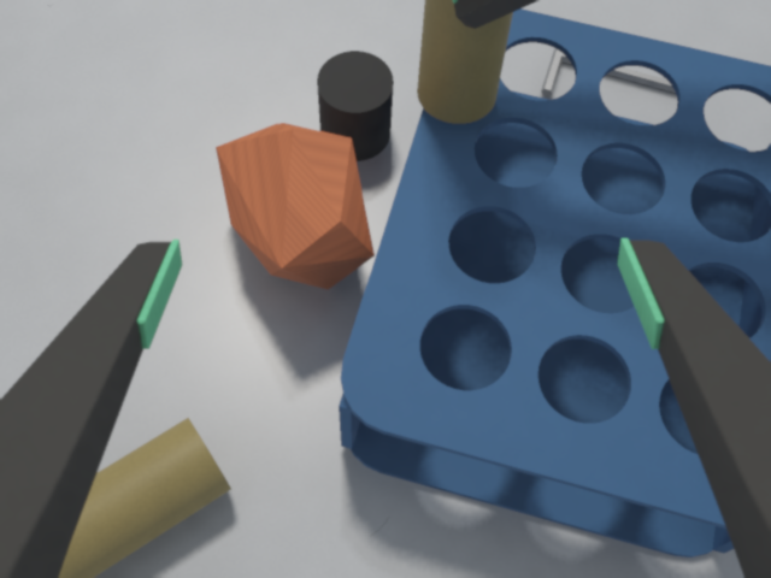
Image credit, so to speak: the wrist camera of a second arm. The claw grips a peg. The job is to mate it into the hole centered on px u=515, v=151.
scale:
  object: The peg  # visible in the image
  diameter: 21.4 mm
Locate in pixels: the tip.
(456, 92)
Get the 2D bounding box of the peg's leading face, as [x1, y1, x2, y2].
[417, 63, 496, 123]
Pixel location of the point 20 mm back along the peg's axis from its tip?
(464, 38)
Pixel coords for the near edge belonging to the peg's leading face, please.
(449, 122)
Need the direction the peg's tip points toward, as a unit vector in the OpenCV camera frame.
[-0.03, 0.51, 0.86]
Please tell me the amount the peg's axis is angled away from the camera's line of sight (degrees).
42 deg
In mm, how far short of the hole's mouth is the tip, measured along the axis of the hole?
2.0 mm
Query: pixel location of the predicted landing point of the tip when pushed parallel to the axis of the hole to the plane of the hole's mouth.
(455, 97)
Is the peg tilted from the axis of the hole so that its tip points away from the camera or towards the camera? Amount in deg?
Towards, 5 deg
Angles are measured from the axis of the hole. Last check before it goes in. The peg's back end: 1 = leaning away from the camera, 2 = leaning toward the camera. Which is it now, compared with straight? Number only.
1
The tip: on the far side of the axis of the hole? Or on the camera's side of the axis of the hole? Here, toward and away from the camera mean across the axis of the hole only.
Far side
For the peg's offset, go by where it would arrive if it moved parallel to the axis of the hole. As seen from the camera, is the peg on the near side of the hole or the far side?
far
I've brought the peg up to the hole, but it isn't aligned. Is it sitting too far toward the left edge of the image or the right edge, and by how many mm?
The left edge, 18.5 mm
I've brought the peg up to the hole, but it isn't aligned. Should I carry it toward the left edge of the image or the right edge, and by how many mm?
The right edge, 18.5 mm
